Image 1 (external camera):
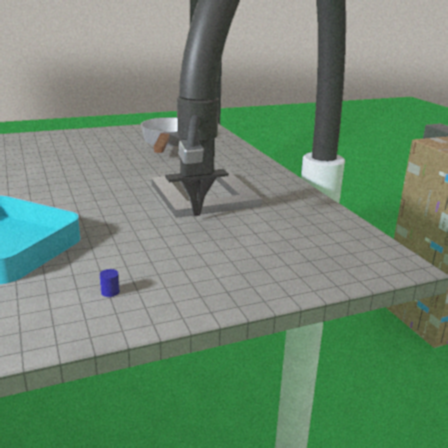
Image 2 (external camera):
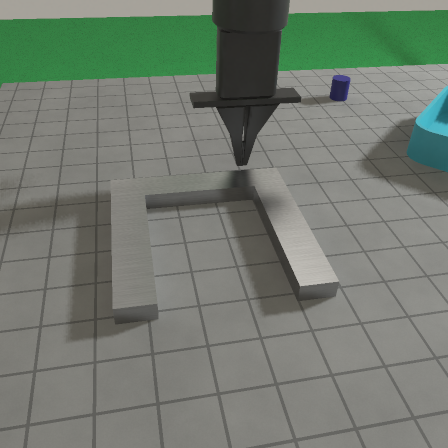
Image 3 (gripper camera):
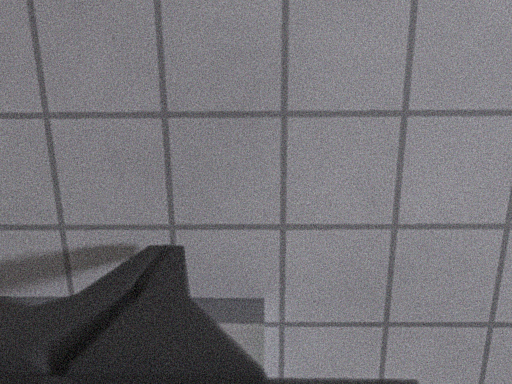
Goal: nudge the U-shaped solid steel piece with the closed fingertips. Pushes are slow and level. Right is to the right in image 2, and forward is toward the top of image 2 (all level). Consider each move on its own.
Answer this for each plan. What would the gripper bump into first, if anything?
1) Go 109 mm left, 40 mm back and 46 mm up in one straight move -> Nothing
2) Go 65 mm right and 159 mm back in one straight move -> The U-shaped solid steel piece
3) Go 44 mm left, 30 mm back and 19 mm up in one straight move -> Nothing
